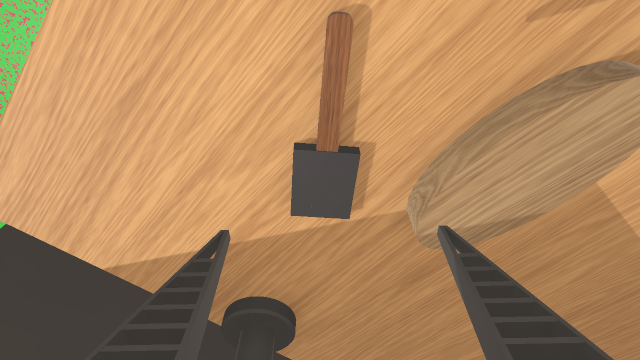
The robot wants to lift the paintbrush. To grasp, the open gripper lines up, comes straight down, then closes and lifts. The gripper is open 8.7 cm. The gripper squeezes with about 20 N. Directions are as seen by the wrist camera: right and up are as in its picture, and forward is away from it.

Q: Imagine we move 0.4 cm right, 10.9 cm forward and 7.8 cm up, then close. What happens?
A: The fingers miss it, and close on air.

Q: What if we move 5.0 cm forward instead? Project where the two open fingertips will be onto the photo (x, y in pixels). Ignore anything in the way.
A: (253, 220) and (406, 216)

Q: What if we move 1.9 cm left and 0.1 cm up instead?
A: (184, 232) and (392, 227)
